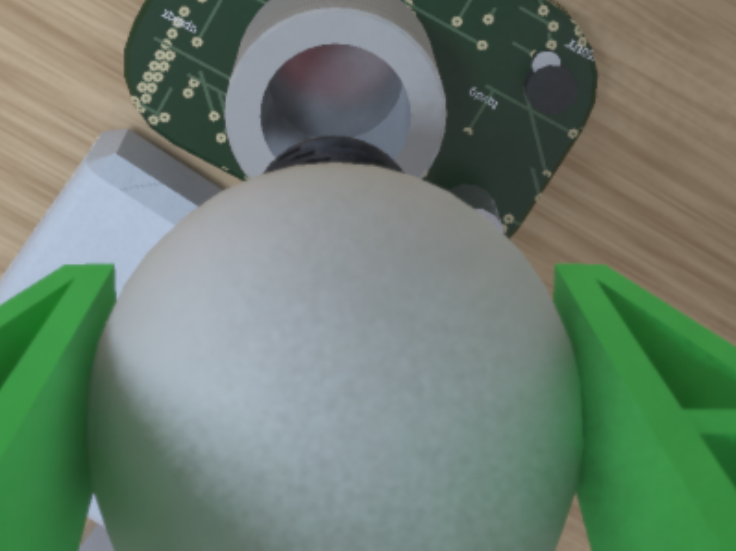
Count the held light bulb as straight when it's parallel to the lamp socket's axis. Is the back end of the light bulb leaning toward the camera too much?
Yes
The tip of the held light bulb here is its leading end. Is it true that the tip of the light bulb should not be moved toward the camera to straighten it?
No
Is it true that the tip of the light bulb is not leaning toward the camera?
Yes
